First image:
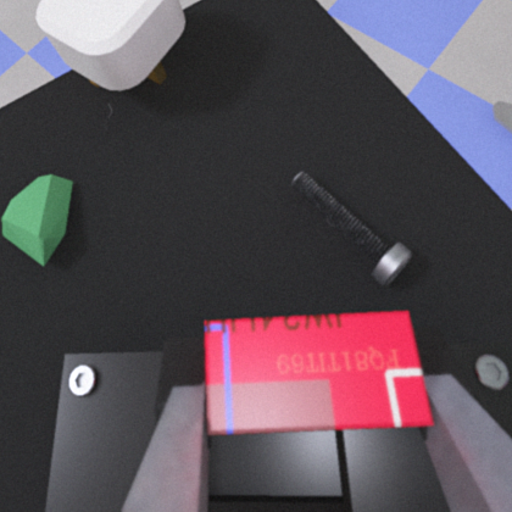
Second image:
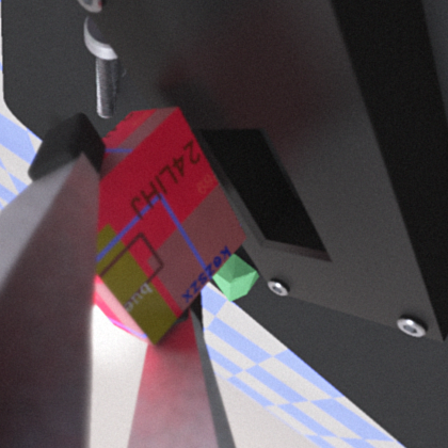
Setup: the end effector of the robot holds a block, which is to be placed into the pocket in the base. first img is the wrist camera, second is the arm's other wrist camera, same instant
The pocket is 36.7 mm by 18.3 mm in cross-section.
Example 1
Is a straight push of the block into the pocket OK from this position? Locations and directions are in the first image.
No. Tilt the block's tail end 6 degrees left, pivoting on its leading end. Shift the block 11.5 mm left and 10.4 mm toward the bottom of the picture. Then guide it straight in.
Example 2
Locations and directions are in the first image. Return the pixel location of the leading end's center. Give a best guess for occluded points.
(298, 385)
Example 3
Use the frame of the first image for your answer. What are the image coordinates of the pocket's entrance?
(248, 446)
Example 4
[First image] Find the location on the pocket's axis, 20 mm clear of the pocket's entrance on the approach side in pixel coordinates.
(236, 449)
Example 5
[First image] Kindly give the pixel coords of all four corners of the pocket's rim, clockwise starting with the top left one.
(164, 395), (331, 393), (344, 503), (160, 502)
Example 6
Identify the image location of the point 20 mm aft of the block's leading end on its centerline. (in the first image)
(306, 377)
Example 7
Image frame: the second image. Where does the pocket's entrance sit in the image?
(262, 198)
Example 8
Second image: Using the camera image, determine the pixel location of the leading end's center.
(192, 175)
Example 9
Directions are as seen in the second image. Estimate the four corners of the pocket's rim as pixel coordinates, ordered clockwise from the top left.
(194, 134), (261, 134), (325, 257), (262, 244)
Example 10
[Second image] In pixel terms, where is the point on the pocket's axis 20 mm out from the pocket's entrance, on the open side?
(212, 267)
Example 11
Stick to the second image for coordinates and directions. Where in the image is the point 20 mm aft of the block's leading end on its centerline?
(133, 236)
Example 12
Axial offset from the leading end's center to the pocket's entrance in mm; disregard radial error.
5.3 mm
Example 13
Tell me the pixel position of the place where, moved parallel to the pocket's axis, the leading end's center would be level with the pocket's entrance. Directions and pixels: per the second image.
(205, 158)
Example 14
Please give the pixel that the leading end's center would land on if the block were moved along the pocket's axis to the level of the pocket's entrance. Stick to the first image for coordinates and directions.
(299, 387)
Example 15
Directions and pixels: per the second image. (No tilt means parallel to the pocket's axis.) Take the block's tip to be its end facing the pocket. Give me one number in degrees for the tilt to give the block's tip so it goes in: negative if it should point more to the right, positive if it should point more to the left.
+5°
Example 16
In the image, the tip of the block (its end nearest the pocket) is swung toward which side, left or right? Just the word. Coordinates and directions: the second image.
right
